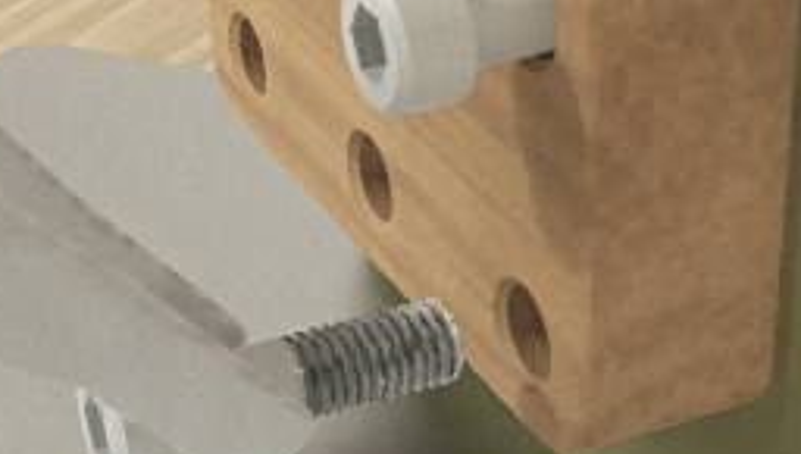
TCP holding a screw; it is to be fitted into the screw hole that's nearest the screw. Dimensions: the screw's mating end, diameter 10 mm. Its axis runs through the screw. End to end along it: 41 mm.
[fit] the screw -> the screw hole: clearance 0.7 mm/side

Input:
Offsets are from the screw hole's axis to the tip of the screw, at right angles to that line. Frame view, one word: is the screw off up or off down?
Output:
up
